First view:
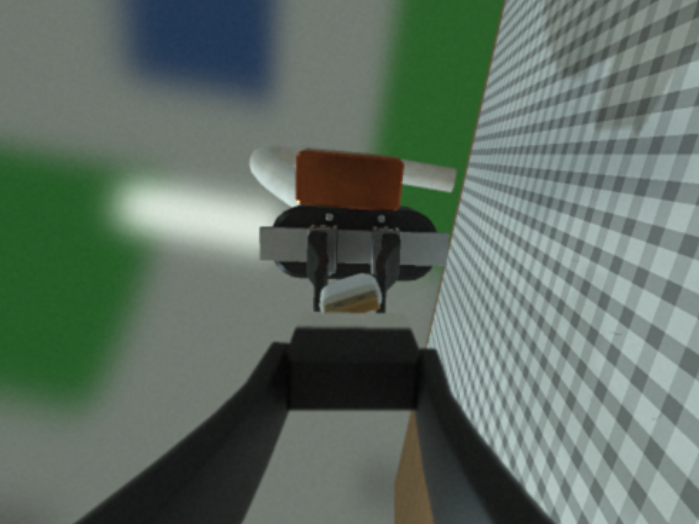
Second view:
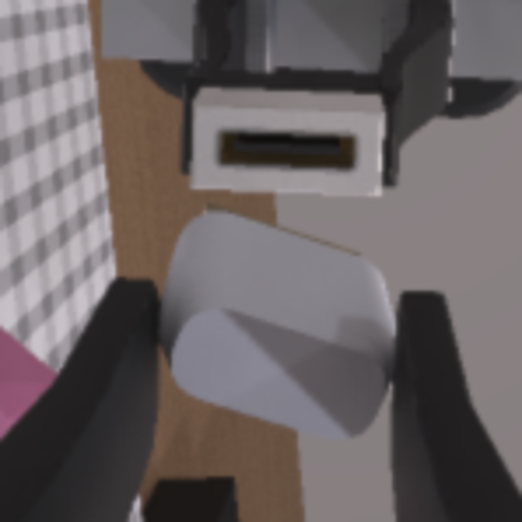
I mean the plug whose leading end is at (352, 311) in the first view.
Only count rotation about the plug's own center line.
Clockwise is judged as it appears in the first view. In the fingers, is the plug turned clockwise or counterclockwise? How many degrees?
Counterclockwise, 18°

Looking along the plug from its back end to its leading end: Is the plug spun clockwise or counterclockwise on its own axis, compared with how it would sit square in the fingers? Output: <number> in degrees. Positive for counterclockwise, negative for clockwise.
-18
